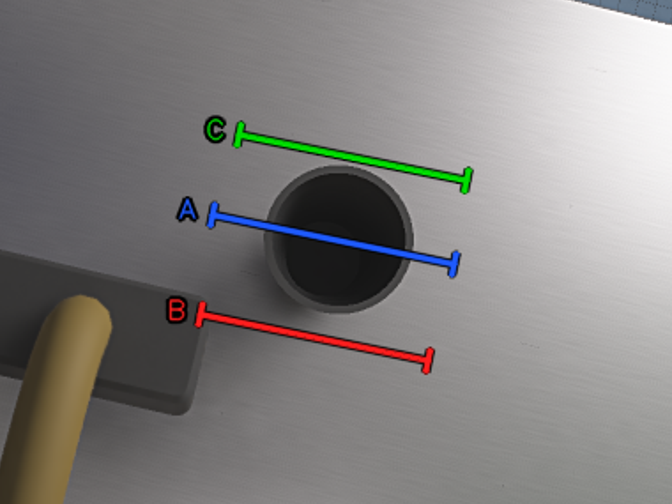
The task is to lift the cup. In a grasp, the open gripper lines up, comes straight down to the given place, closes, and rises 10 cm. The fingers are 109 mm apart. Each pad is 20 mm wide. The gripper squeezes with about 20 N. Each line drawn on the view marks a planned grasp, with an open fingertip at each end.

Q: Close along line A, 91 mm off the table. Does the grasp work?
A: Yes.
